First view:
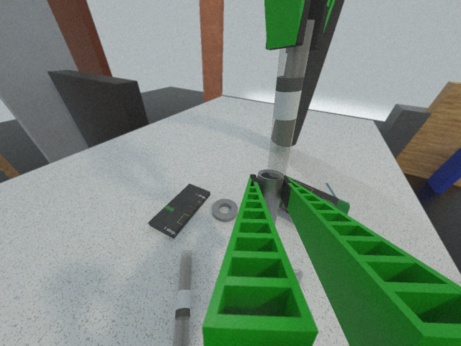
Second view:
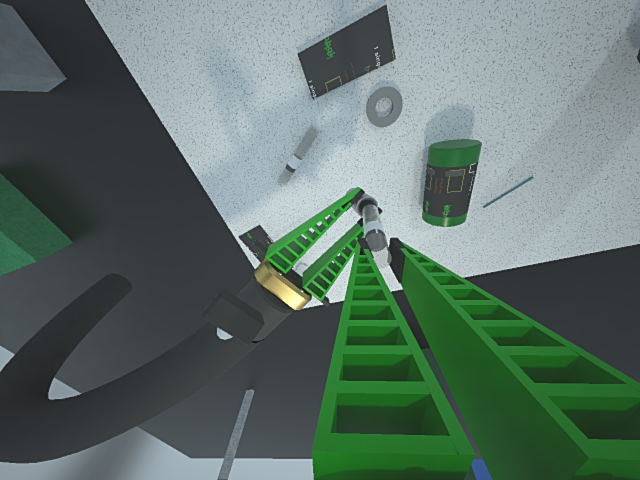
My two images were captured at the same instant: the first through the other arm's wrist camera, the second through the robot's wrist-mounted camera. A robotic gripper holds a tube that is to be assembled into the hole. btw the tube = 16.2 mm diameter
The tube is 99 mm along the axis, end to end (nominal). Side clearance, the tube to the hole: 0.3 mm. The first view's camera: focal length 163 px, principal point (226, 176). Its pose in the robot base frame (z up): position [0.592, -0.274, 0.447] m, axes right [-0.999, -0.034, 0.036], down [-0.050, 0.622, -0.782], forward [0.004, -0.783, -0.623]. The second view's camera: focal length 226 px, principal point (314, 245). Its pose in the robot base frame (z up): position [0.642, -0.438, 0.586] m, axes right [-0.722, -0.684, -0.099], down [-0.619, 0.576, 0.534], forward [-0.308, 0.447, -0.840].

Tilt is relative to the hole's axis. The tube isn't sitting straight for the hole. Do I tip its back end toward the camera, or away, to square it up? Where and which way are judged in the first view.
Away

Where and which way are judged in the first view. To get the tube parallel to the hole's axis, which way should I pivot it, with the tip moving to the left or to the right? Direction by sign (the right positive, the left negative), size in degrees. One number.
-1

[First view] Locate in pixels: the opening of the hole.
(270, 174)

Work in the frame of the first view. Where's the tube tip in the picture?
(276, 172)

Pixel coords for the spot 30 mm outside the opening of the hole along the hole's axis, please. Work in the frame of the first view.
(275, 141)

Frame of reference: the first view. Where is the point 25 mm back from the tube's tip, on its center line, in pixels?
(280, 147)

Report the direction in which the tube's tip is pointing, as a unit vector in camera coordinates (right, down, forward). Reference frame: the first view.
[0.07, 0.80, 0.60]

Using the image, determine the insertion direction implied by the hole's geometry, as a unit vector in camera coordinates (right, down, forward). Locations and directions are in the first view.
[-0.01, 0.91, 0.42]

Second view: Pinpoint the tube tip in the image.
(370, 211)

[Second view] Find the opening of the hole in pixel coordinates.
(367, 207)

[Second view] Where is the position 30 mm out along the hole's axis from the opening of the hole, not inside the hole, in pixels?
(375, 214)

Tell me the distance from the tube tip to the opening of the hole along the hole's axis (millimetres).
1.7

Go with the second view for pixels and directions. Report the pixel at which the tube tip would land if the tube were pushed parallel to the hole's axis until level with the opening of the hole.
(369, 211)

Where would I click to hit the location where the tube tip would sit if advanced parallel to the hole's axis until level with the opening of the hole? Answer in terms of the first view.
(276, 174)
